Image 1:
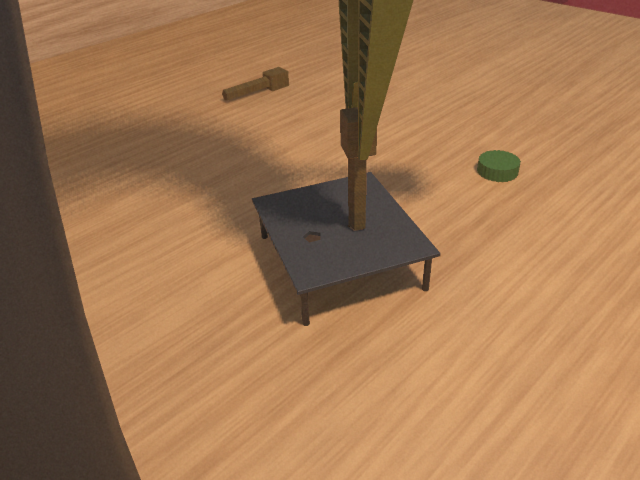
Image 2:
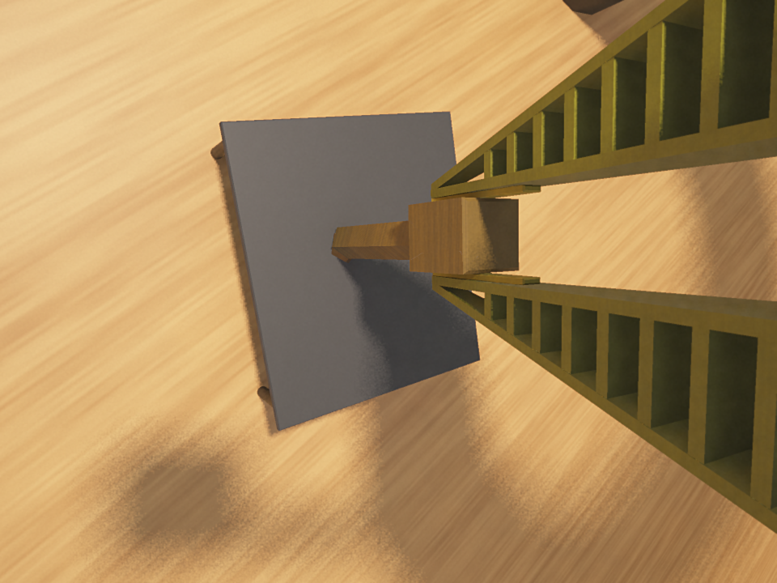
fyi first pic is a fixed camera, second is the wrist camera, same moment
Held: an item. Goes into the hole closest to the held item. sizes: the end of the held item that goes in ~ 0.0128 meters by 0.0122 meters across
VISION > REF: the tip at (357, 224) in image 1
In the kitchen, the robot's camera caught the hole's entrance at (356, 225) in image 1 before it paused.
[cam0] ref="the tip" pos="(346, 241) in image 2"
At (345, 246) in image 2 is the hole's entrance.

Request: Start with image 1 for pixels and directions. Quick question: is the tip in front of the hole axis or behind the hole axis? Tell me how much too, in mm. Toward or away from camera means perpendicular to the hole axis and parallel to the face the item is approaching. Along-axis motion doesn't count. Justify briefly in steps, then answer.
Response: Image 1: tip at (357, 224), hole at (356, 225)
Image 2: tip at (346, 241), hole at (345, 246)
Let g be the gap along the axis, d the offset away from image 1's camera, and s the offset to the right in image 1
s ≈ 0.8 mm
In image 1 it looks 0.5 mm out along the axis: 0.81 g + 0.59 d = 0.5
In image 2 it looks -1.8 mm across the axis (down is positive): 0.97 d - 0.25 s = -1.8
Solving: g = 1.8 mm, d = -1.6 mm
Answer: In front, 1.6 mm

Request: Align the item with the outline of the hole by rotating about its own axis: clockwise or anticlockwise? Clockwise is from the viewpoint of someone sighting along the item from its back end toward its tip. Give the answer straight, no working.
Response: Anticlockwise

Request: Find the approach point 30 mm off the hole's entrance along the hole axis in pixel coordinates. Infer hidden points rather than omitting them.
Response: (356, 189)

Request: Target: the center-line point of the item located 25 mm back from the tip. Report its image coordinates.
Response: (358, 195)

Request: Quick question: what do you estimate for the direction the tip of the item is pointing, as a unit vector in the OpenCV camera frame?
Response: [0.04, 0.79, 0.62]

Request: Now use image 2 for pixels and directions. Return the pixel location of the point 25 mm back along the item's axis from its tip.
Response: (377, 240)

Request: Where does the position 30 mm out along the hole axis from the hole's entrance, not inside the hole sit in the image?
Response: (383, 245)

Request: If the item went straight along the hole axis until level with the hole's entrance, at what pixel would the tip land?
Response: (344, 241)

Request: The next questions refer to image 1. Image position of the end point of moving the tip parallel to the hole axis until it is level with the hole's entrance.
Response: (357, 226)
